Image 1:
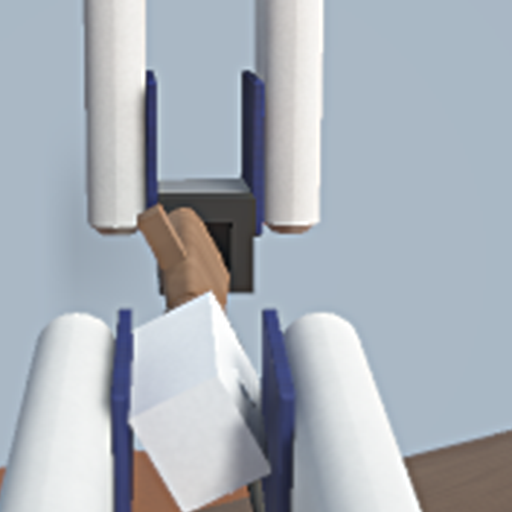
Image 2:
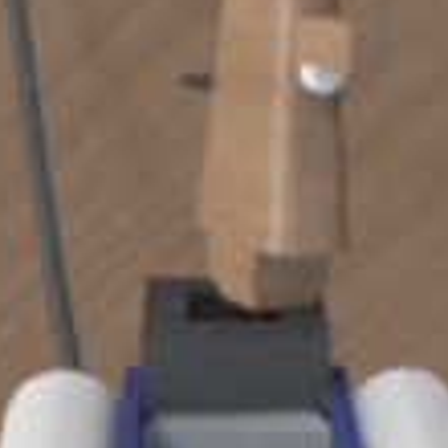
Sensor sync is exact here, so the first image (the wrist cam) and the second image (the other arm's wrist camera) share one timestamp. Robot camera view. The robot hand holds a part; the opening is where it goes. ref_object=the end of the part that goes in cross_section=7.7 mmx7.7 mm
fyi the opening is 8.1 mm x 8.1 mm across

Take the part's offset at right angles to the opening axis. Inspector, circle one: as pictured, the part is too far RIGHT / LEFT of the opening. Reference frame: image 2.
Right
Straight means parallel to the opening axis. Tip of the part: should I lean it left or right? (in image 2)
Right.
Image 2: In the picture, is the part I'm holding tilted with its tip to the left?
Yes
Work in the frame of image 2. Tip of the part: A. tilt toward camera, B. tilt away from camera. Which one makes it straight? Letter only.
B
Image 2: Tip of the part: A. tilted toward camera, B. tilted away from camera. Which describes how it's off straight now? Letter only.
A
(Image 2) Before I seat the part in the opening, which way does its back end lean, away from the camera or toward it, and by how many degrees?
Away from the camera, by 7 degrees.
